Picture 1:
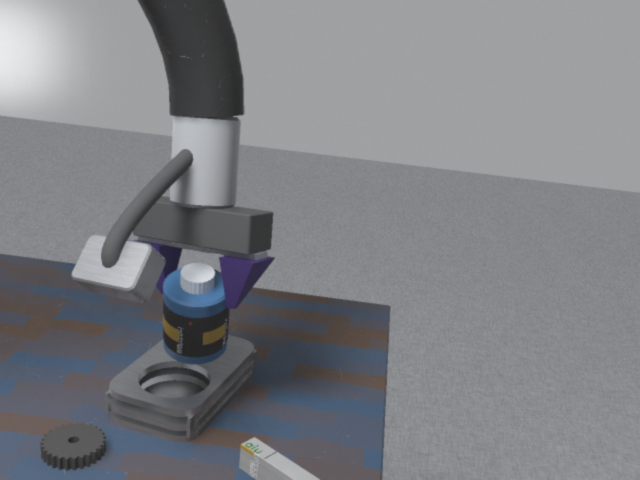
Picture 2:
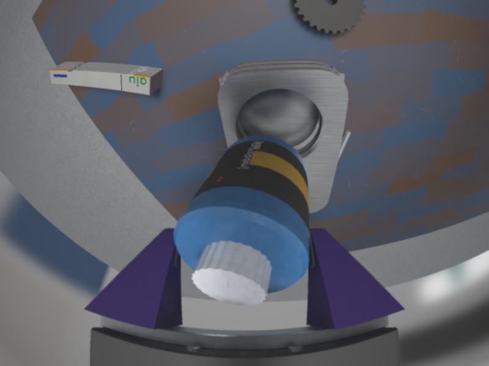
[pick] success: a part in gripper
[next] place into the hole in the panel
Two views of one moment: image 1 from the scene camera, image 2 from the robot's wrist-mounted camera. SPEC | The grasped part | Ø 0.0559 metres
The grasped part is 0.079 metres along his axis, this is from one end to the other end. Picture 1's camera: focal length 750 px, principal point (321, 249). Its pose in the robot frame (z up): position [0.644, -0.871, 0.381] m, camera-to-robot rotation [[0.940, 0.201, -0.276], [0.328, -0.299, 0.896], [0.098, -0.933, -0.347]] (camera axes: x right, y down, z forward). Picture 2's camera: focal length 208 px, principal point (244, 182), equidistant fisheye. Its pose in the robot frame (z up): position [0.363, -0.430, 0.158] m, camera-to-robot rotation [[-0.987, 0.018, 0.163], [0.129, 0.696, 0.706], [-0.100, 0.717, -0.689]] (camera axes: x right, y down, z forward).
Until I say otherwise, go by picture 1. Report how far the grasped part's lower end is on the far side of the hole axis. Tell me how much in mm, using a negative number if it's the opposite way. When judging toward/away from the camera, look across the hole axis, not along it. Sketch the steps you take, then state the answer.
Picture 1: leading end at (195, 344), hole at (174, 378)
Picture 2: leading end at (262, 175), hole at (279, 130)
Let g be the gap along the axis, d the offset away from picture 1's camera, and s the offset to the right in picture 1
s ≈ 16.7 mm
In picture 1 it looks 30.0 mm out along the axis: 0.86 g + 0.51 d - 0.01 s = 30.0
In picture 2 it looks 27.5 mm out along the axis: 0.52 g + 0.76 d + 0.38 s = 27.5
Solving: g = 31.3 mm, d = 6.5 mm
Answer: 6.5
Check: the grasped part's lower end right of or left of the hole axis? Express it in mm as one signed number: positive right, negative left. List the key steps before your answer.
Leading end at (195, 344), hole at (174, 378)
Gap along the axis ≈ 31.2 mm
Pushed straight in, it lands at (194, 375)
Its miss has a component of 19.1 px right
Scale that way ≈ 1.14 px/mm
Offset = 19.1 / 1.14 = 16.8 mm
Answer: 16.8
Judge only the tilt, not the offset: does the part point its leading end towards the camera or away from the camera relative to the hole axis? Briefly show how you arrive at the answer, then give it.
If it were straight, the part would be seen about 62° from end-on
It's seen about 48° from end-on
Its rear end leans 62 - 48 = 14° towards the camera, so its leading end points away from the camera
Answer: away
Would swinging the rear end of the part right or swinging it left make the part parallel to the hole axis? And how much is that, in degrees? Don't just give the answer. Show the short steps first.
Leading end at (195, 344)
50 mm back along its center line: (196, 299)
If it were straight, that would be at (197, 292)
The difference has a component of 0.7 px left
At about 1.19 px/mm, that's 0.7 / 1.19 = 0.6 mm
Its rear end leans asin(0.6 / 50) = 1° that way, so its leading end points right
Answer: right, 1 degree
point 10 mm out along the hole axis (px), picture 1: (175, 368)
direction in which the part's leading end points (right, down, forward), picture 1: [-0.12, 0.82, 0.56]
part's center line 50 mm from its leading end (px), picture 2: (245, 233)
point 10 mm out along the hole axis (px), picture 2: (280, 138)
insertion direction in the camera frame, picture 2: [0.10, -0.72, 0.69]
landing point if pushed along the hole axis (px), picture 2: (264, 146)
